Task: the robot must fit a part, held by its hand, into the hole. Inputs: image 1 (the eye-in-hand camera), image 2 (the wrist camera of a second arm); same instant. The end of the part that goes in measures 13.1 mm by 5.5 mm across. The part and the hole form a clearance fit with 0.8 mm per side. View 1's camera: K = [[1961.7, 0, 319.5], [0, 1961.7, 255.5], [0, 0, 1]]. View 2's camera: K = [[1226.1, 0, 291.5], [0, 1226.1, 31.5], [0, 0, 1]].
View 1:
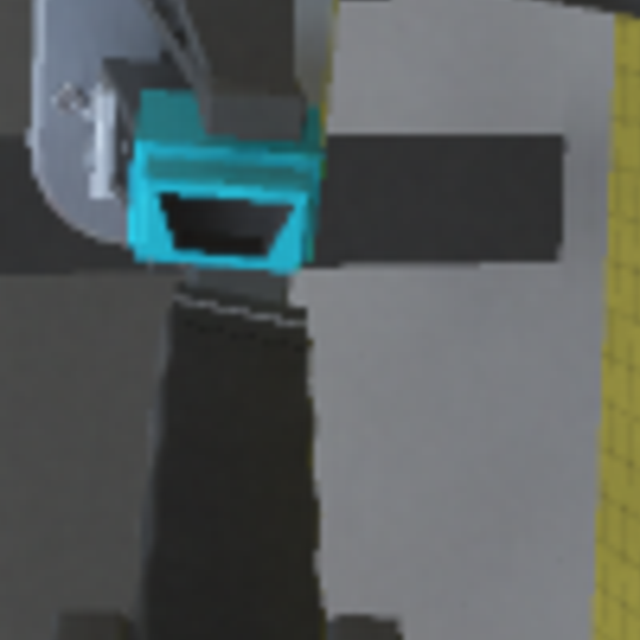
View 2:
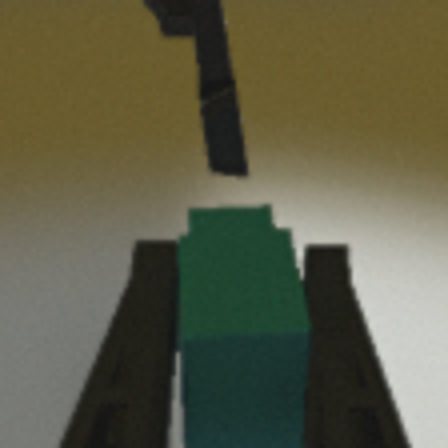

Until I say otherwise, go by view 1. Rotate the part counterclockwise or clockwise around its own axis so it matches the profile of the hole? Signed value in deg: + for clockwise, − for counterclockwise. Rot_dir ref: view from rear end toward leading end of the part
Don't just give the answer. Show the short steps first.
Across its leading end, its midline runs from (174, 305) to (295, 330)
Matched to the hole, that would run from (173, 312) to (297, 322)
So it's rolled about 8° clockwise
Final answer: -8
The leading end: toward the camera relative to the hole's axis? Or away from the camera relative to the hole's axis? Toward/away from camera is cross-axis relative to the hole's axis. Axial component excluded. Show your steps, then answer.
View 1: leading end at (235, 317), hole at (223, 227)
View 2: leading end at (225, 145), hole at (229, 265)
Let g be the gap along the axis, d the offset away from view 1's camera, and s the offset to the right in view 1
s ≈ 1.5 mm
In view 1 it looks 8.8 mm out along the axis: 0.41 g + 0.91 d - 0.01 s = 8.8
In view 2 it looks 16.3 mm out along the axis: 0.63 g + 0.12 d + 0.77 s = 16.3
Solving: g = 24.3 mm, d = -1.3 mm
Final answer: toward
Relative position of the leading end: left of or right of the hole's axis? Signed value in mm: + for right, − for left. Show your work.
Leading end at (235, 317), hole at (223, 227)
Gap along the axis ≈ 24.4 mm
Pushed straight in, it lands at (237, 217)
Its miss has a component of 14.1 px right
Scale that way ≈ 9.17 px/mm
Offset = 14.1 / 9.17 = 1.5 mm
Final answer: 1.5
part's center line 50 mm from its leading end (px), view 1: (227, 617)
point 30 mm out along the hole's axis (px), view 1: (218, 354)
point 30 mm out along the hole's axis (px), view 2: (213, 132)
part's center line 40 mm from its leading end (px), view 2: (208, 14)
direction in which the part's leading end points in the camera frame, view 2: [0.12, 0.47, -0.88]
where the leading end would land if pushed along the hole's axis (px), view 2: (239, 255)
